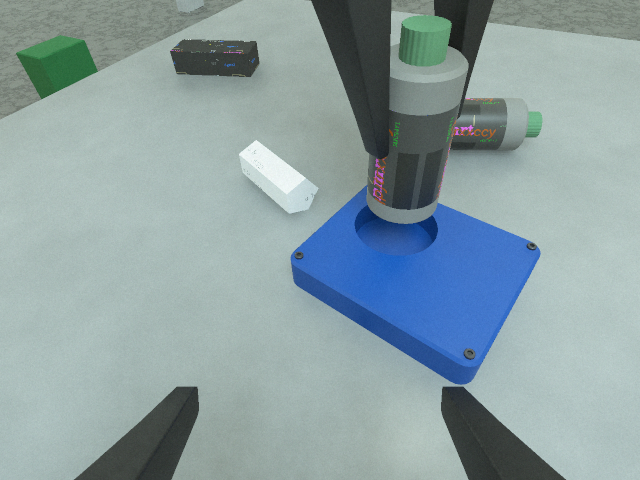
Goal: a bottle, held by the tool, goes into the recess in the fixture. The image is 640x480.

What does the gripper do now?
It's lined up and straight, so push it straight in.
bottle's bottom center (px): (401, 202)
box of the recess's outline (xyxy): [354, 198, 437, 255]
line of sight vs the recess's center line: 47 deg
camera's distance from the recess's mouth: 22.5 cm
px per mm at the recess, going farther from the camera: 1.3
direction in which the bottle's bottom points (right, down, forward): [0.04, 0.69, 0.72]
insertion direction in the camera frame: [0.04, 0.70, 0.72]
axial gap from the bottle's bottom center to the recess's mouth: 16.4 mm
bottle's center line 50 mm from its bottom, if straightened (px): (413, 113)
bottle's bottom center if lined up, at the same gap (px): (398, 202)
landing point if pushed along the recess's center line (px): (397, 225)
